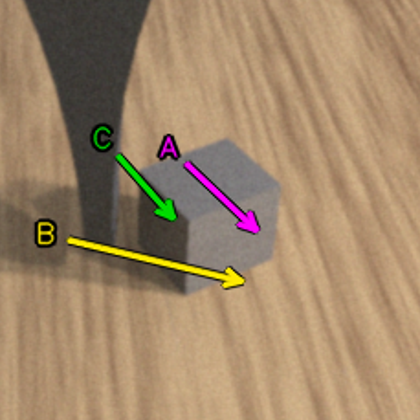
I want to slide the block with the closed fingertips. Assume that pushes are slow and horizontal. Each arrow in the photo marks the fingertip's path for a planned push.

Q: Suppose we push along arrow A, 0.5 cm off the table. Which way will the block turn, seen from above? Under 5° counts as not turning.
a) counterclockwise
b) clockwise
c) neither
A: b
